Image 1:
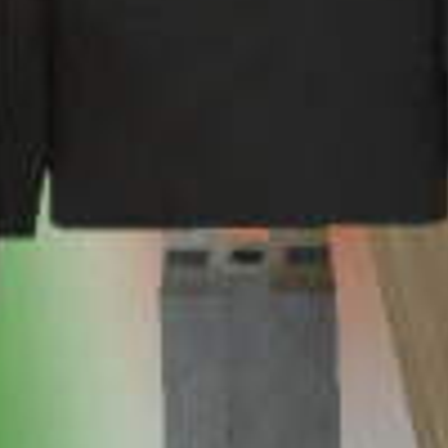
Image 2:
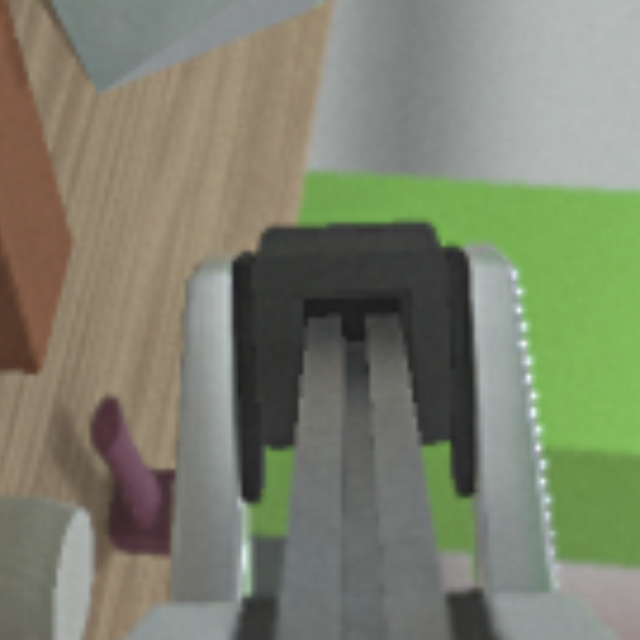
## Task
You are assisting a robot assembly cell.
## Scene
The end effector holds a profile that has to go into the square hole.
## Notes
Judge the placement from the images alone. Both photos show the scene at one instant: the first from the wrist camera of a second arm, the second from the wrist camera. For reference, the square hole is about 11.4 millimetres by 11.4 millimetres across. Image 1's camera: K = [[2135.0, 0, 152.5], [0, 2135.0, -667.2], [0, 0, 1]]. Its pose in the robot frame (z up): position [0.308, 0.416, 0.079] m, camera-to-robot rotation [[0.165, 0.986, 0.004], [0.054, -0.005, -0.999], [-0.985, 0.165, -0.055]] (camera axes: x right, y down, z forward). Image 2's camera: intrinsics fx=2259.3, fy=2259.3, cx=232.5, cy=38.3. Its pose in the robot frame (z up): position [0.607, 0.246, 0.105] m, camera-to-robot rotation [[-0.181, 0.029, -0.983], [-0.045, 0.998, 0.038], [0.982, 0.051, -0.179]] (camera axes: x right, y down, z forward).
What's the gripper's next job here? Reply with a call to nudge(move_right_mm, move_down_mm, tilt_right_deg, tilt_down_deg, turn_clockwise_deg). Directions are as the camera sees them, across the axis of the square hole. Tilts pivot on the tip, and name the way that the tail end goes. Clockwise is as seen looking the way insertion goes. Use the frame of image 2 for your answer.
nudge(-0.3, -0.1, 0, 0, 0)
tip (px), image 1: (246, 256)
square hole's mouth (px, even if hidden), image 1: (247, 151)
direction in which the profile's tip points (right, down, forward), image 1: [-0.03, -1.00, 0.00]
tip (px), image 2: (355, 360)
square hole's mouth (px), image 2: (352, 349)
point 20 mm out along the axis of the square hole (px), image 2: (353, 383)
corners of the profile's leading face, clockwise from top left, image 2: (307, 317), (399, 313), (402, 404), (311, 407)
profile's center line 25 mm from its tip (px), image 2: (356, 405)
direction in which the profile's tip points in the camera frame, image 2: [0.05, -0.03, 1.00]
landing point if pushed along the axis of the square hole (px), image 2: (355, 351)
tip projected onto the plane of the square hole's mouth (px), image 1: (243, 152)
